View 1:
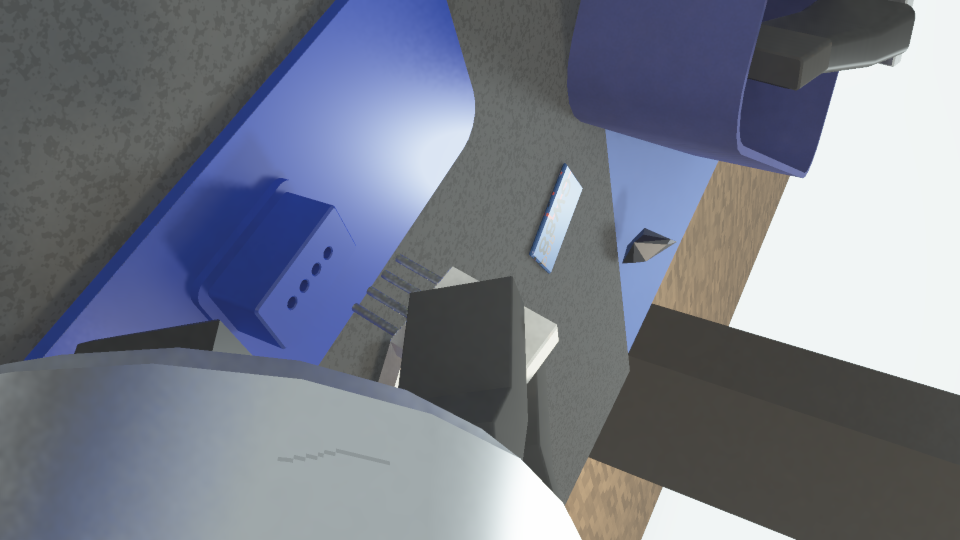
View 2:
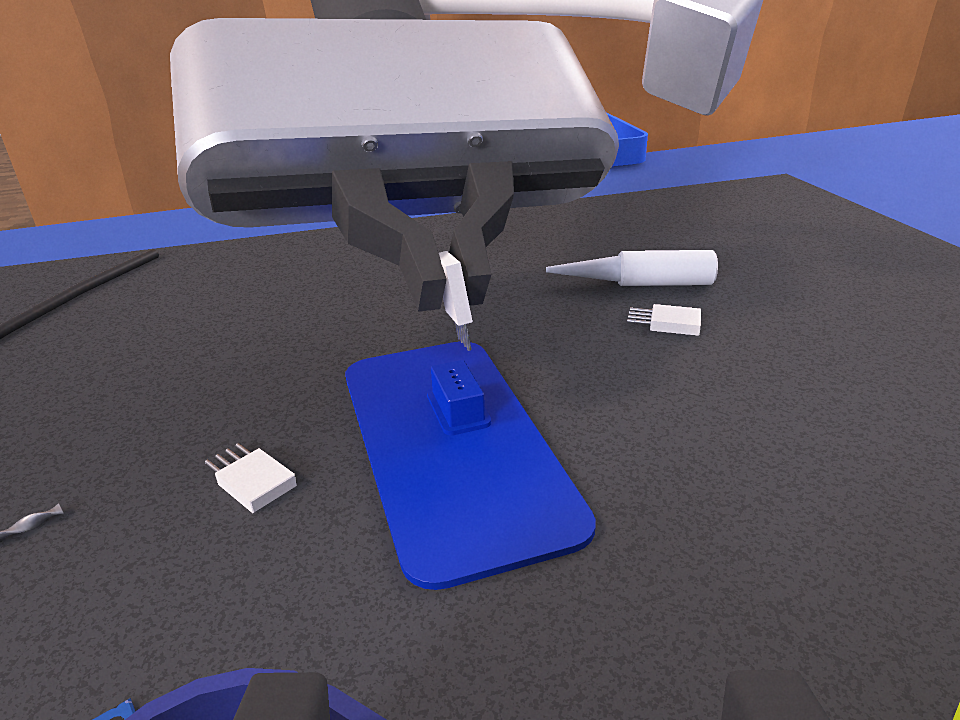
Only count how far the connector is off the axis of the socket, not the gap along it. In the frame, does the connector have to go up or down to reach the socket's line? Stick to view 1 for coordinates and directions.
It has to go down in the frame.
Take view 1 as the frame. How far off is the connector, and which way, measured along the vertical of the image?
2.8 mm toward the top
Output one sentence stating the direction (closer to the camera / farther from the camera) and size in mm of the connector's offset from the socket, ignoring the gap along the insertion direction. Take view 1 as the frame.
The connector is 1.9 mm closer to the camera.
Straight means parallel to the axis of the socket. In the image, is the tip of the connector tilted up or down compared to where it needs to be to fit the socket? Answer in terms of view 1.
up
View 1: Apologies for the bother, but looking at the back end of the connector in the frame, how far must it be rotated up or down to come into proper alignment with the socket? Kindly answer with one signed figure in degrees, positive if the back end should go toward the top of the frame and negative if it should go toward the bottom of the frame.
+10.6°
